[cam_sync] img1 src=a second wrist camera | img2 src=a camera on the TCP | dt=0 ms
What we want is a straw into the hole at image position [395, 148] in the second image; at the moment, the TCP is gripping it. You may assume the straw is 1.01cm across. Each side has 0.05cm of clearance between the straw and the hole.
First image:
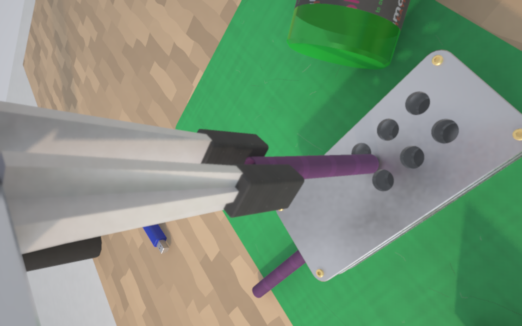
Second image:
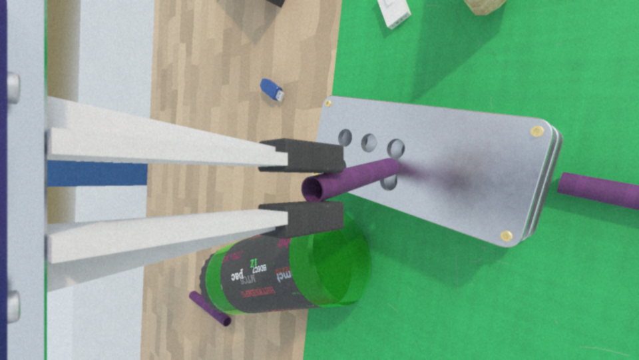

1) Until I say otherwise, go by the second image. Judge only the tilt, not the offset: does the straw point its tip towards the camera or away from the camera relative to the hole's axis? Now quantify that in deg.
away, 9.6 degrees
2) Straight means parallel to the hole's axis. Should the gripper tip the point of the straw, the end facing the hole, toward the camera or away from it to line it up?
Toward the camera
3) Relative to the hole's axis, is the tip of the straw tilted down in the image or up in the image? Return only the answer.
up
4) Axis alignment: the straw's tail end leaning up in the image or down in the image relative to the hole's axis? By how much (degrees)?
down, 7.1 degrees
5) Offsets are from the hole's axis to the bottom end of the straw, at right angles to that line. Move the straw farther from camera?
No
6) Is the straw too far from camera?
Yes
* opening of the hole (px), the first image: [382, 180]
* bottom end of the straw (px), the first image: [369, 163]
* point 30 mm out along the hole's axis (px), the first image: [355, 182]
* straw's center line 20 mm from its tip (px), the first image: [344, 165]
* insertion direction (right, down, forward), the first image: [0.67, 0.00, 0.74]
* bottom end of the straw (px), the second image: [389, 167]
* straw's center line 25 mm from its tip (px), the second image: [370, 172]
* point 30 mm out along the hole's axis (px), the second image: [363, 144]
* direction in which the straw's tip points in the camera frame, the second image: [0.55, -0.14, 0.82]
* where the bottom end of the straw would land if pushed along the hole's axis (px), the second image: [390, 167]
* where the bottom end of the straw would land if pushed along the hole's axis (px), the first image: [370, 163]
